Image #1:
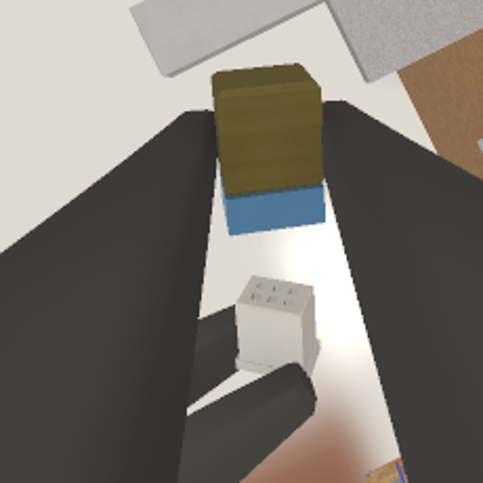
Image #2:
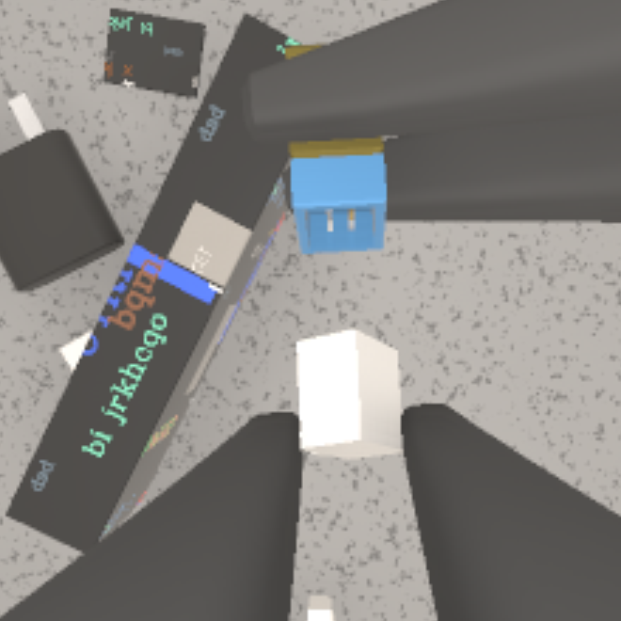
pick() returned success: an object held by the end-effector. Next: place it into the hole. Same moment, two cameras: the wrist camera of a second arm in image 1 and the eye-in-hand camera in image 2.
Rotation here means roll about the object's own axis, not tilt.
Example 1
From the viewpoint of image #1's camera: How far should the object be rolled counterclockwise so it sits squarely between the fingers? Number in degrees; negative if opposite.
28
